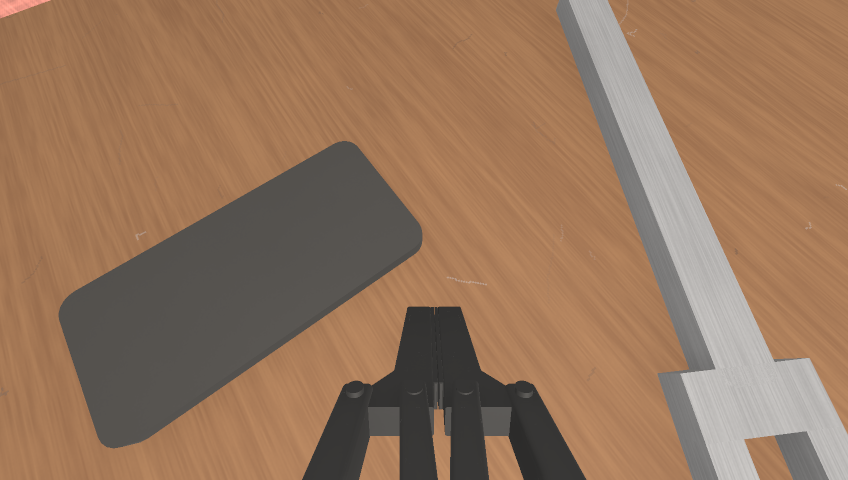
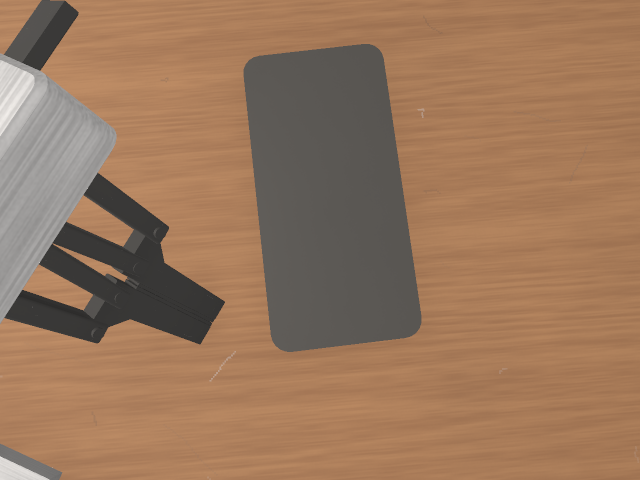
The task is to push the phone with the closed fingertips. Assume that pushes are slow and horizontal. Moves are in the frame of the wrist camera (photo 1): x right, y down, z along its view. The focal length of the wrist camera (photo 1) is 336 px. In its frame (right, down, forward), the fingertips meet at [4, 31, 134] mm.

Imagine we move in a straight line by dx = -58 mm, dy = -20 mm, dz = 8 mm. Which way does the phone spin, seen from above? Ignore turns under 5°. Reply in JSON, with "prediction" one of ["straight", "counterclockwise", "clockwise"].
{"prediction": "counterclockwise"}

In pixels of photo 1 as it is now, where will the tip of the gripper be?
[296, 264]

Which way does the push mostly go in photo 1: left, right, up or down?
left

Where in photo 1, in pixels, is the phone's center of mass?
[253, 271]

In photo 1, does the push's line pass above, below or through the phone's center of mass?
Above it
